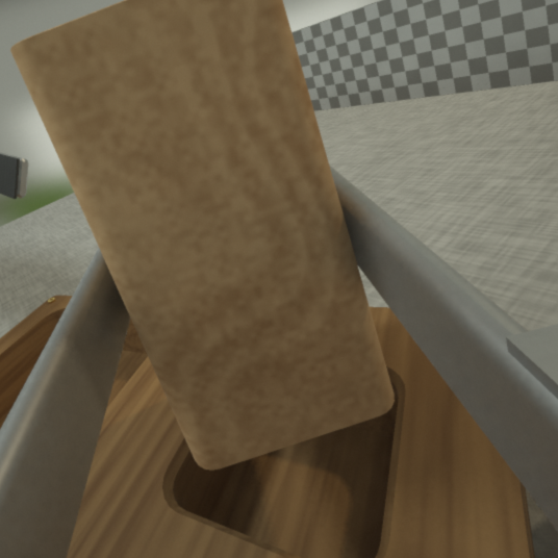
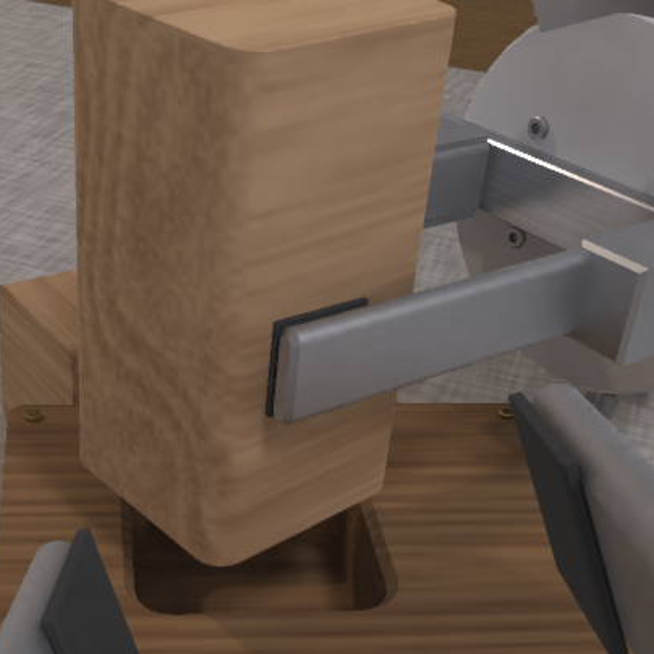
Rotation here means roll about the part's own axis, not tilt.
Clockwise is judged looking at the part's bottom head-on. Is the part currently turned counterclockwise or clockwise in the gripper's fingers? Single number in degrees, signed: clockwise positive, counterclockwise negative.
+5
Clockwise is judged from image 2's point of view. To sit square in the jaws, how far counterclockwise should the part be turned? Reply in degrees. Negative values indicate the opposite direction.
-5
